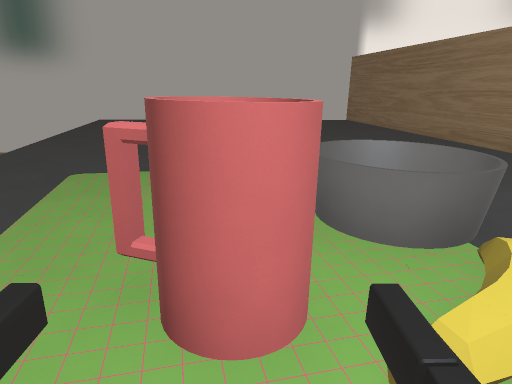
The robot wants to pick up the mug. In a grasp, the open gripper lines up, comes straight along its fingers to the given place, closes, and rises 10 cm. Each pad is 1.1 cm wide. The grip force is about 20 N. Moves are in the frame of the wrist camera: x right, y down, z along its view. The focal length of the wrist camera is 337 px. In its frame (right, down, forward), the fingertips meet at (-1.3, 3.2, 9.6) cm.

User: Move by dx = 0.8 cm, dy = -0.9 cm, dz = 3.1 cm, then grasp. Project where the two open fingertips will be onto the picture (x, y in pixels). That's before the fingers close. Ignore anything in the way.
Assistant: (119, 252) and (361, 253)

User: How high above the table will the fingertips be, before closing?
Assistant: 4.3 cm

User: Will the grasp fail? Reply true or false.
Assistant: true
